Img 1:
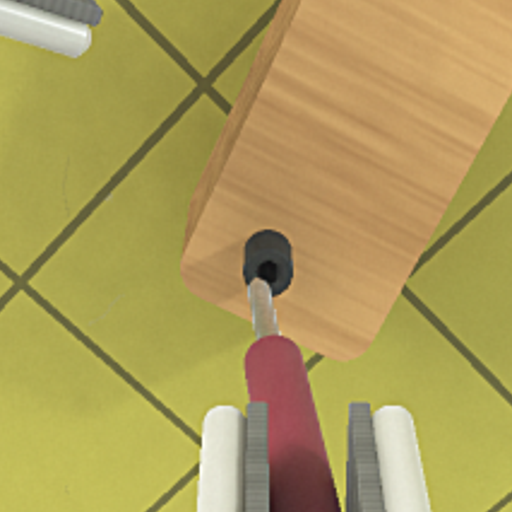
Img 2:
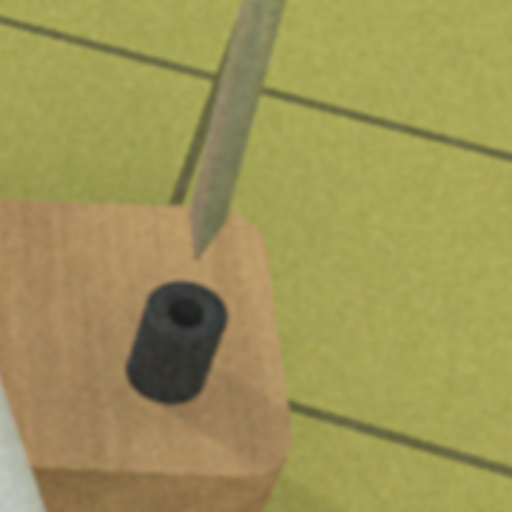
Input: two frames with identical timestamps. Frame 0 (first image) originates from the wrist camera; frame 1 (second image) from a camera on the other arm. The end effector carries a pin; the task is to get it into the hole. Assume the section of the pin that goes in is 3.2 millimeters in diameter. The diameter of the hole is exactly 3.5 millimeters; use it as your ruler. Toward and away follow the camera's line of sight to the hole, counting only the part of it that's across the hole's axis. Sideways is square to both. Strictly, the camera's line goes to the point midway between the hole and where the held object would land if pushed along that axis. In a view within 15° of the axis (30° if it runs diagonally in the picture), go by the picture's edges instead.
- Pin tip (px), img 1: (256, 279)
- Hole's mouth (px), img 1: (268, 273)
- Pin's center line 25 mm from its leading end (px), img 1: (270, 346)
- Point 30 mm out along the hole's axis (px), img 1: (268, 352)
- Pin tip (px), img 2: (196, 258)
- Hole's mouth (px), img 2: (187, 308)
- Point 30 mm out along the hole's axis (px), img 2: (274, 52)
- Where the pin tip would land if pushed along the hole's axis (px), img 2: (172, 331)
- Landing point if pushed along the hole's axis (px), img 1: (256, 256)
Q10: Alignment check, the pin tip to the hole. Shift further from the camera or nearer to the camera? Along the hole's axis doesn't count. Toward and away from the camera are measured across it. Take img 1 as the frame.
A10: Further
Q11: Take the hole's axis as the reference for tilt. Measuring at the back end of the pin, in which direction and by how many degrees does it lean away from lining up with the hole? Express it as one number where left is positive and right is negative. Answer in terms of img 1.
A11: -4°
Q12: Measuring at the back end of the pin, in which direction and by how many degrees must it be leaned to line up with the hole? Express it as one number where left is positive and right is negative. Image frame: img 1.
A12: +4°
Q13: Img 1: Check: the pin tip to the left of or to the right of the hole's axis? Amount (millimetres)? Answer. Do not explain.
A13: 1.7 mm left
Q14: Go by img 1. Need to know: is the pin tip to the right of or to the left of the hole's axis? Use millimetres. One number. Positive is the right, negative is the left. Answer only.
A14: -1.7
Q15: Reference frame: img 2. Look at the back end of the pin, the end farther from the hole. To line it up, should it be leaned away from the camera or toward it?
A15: Toward it
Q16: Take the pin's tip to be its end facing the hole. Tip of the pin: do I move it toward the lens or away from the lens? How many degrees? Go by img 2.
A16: Away from the lens, 3°
